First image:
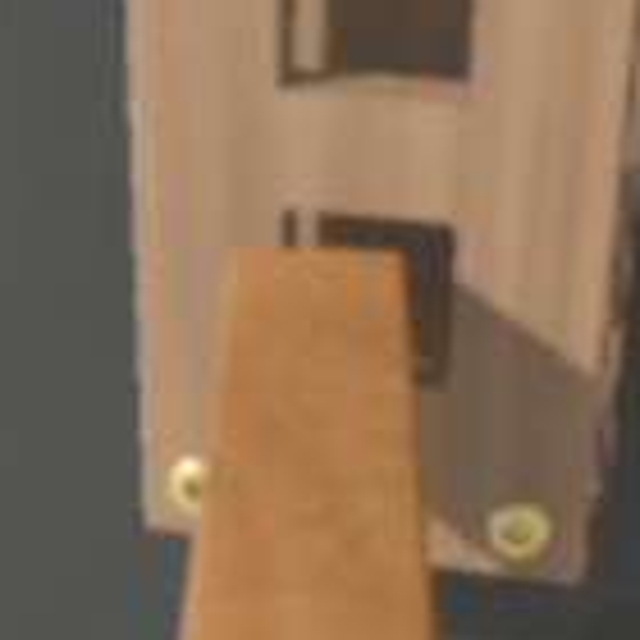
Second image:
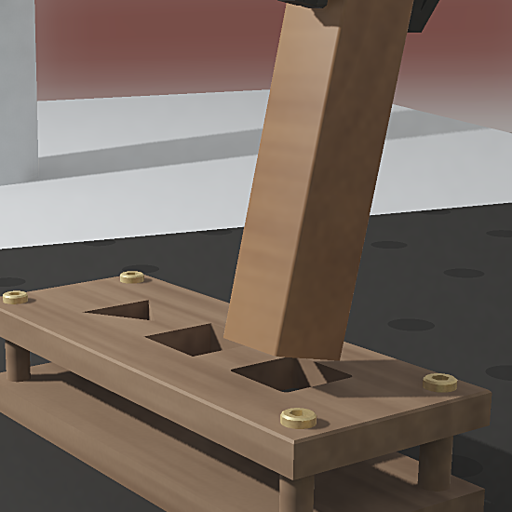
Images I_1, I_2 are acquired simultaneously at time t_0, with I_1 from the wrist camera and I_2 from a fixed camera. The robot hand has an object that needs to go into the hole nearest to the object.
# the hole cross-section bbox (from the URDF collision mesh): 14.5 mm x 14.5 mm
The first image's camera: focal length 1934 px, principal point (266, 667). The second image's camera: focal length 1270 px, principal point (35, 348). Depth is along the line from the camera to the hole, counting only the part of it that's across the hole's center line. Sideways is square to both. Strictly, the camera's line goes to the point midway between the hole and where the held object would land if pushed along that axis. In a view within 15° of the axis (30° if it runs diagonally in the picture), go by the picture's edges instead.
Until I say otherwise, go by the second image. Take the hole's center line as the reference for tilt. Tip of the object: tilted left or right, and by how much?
Left by 10°
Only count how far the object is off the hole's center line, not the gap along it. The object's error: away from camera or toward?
Toward the camera.
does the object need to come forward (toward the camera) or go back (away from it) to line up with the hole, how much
back, 2.7 mm
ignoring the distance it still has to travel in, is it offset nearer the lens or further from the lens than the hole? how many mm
nearer the lens, 2.7 mm
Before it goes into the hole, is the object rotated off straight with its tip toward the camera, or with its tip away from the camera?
It's rotated with its tip toward the camera.
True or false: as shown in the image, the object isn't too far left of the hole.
False
